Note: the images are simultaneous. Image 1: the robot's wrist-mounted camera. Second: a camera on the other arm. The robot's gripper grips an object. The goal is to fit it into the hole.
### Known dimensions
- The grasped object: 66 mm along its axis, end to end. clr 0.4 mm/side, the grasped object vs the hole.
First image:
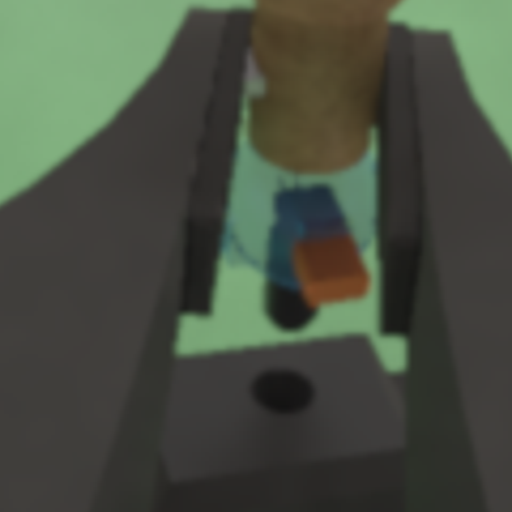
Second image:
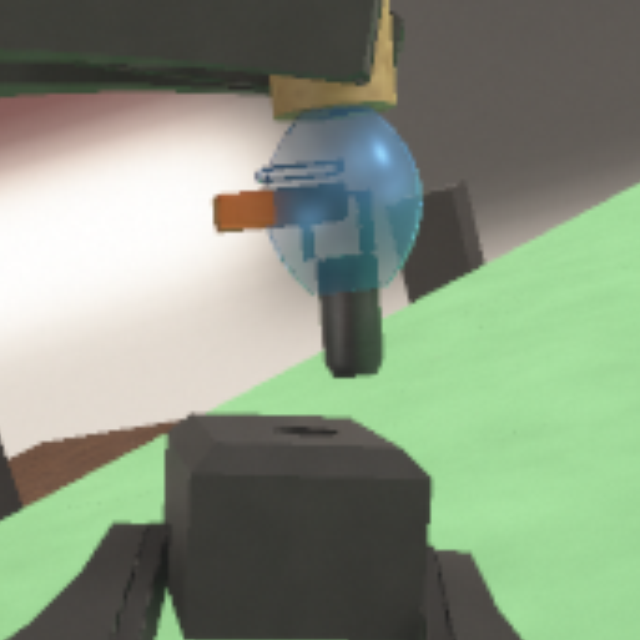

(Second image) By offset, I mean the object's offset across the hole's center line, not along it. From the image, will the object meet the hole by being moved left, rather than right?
Yes
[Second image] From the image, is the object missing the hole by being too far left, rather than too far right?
No
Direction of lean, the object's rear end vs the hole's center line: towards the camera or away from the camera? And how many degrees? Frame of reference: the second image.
Away, 1 deg
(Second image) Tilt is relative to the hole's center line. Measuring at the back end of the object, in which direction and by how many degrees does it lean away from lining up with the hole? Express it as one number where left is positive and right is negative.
+8°
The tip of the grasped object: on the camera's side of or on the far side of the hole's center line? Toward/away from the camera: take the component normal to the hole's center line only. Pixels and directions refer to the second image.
Camera's side
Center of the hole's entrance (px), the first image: x=282, y=390
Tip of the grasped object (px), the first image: x=289, y=316
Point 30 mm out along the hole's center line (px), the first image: x=310, y=123
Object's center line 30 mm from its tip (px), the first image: x=315, y=71
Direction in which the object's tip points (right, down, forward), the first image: [-0.04, 0.77, 0.64]
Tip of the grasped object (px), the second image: x=355, y=375
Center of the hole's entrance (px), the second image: x=305, y=431
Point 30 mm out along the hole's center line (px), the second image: x=324, y=93
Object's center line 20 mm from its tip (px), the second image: x=337, y=150
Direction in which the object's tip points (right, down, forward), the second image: [0.10, 0.98, 0.18]
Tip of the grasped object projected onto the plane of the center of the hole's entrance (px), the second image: x=351, y=434
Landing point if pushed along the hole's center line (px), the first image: x=285, y=360
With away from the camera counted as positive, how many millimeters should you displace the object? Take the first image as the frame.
-4 mm
